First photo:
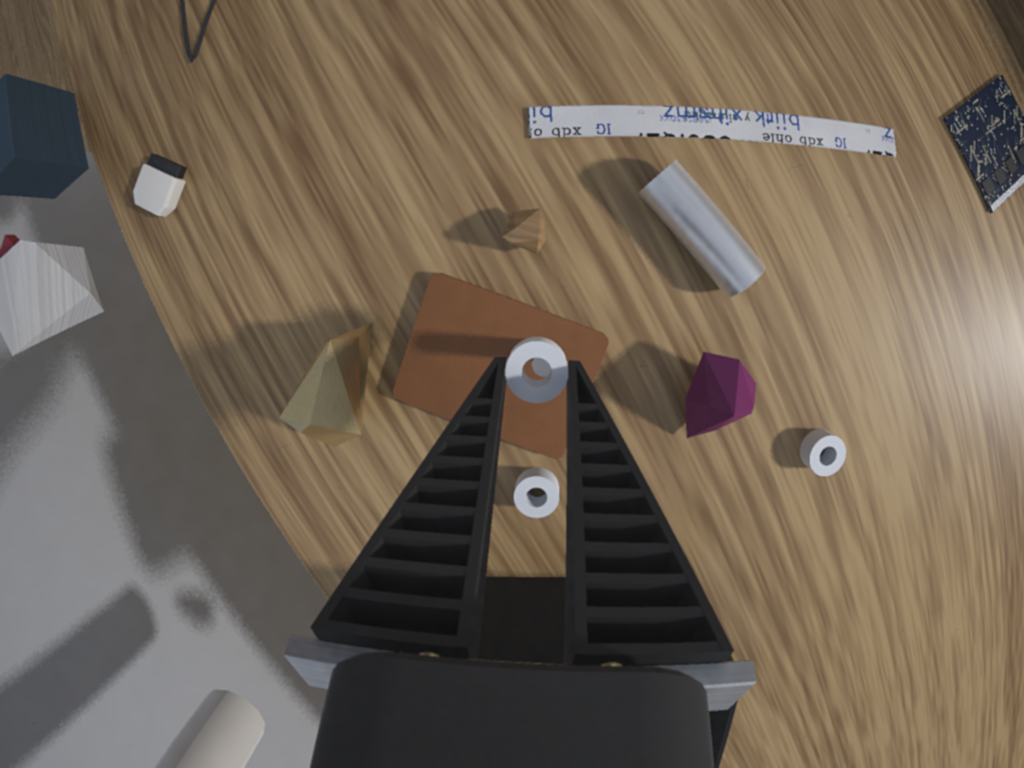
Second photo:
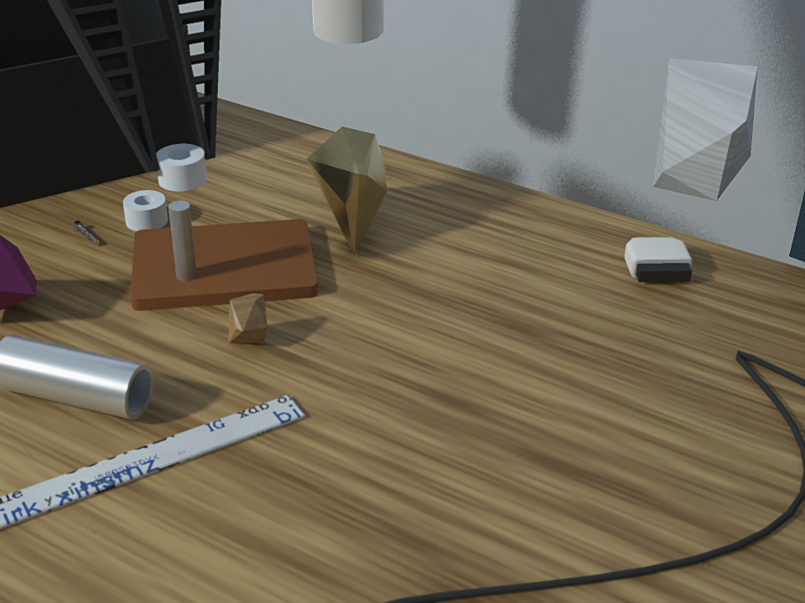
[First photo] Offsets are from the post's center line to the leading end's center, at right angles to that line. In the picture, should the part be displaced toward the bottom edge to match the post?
Yes
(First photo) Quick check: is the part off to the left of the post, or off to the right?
It's off to the left.
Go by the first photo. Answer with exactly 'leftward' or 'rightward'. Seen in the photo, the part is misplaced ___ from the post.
leftward
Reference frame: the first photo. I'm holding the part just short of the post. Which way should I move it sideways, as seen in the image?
Right.
